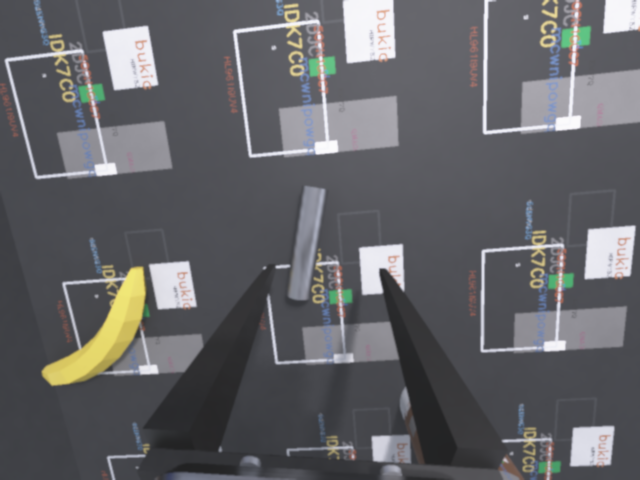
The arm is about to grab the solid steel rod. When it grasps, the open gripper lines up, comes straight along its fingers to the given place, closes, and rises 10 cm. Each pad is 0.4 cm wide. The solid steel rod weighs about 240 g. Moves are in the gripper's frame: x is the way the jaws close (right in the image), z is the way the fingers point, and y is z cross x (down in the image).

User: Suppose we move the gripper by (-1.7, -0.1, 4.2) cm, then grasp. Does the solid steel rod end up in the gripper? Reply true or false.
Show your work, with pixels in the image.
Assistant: Open fingertips: (265, 239) and (349, 242)
Their height above the table: 0.7 cm
Way in: clear.
The fingers overlap it by 1.5 cm from their tips.
Width at the pads: 2.1 cm
Once gripped, the pads press on it about 5° from head-on.
Weight: about 240 g
Center of mass: (306, 243)
The pads can hold that.
Answer: true
